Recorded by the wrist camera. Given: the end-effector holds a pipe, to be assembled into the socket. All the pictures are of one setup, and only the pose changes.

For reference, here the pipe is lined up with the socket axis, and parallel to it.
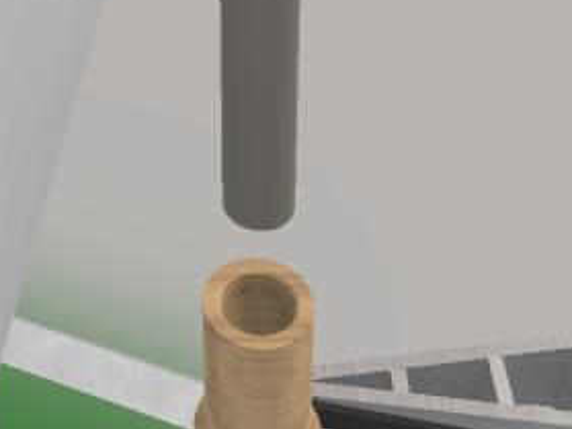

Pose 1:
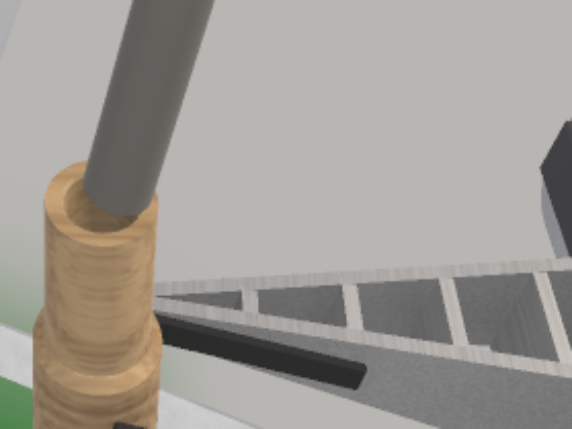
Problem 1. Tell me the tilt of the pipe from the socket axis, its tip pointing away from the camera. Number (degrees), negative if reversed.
0.2
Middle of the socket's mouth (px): (101, 201)
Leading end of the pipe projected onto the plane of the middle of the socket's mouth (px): (117, 203)

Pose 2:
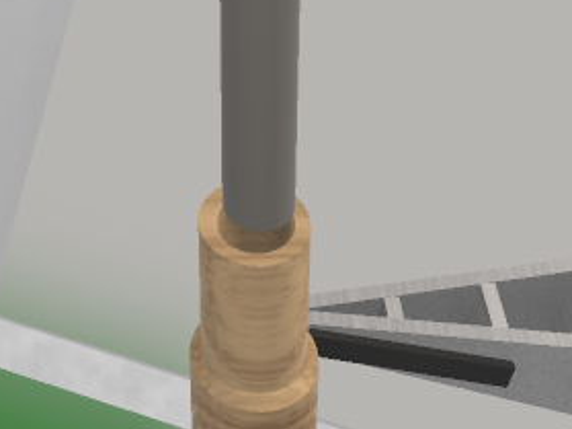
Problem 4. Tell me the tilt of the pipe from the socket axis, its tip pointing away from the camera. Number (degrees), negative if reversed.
0.0
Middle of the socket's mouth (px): (254, 221)
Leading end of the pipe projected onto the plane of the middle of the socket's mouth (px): (258, 245)

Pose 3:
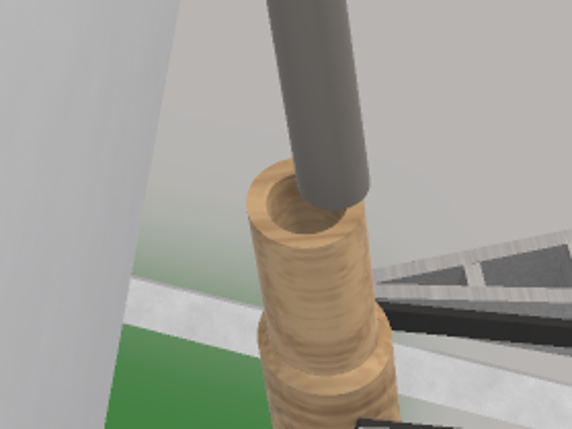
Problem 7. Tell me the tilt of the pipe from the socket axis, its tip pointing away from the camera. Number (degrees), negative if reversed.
0.9
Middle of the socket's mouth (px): (304, 200)
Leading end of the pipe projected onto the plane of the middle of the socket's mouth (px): (333, 183)

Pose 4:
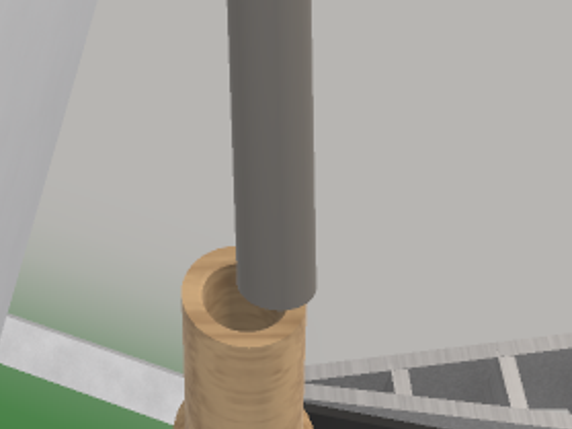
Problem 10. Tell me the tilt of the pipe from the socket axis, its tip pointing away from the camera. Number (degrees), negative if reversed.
-11.8
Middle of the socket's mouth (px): (243, 294)
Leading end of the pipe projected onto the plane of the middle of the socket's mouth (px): (276, 302)

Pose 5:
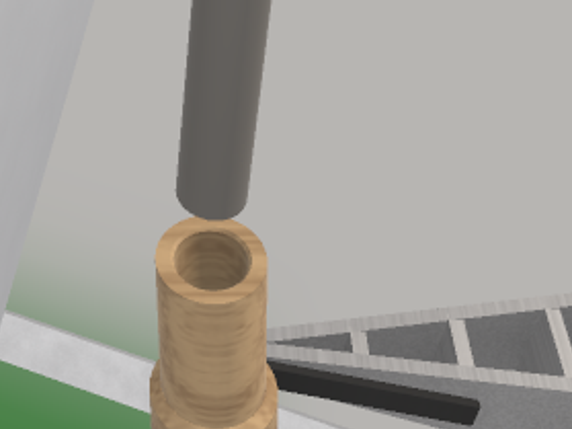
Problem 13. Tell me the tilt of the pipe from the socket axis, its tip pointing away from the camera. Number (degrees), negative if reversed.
1.1
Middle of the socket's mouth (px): (210, 258)
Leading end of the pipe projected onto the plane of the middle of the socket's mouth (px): (212, 257)

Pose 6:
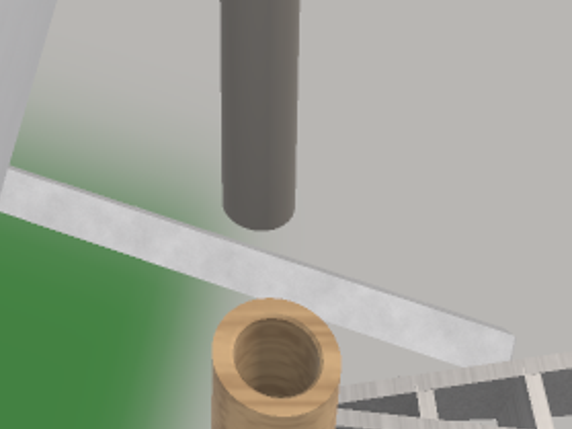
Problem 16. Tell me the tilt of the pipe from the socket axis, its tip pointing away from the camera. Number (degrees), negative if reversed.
-6.2
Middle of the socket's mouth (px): (276, 354)
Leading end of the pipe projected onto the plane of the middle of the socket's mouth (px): (258, 212)

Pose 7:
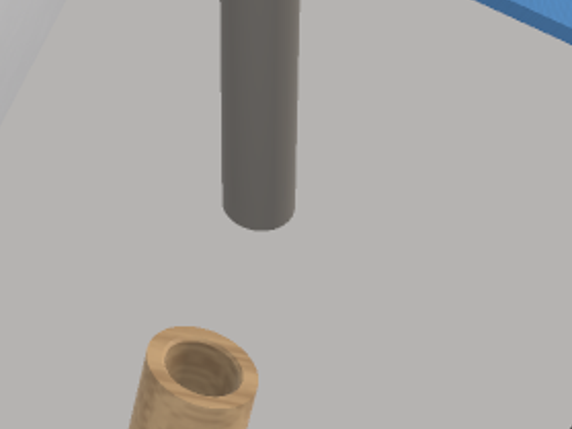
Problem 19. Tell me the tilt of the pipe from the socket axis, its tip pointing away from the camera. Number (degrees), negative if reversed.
15.2
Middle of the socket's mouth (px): (202, 365)
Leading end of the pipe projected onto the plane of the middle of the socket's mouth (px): (221, 353)
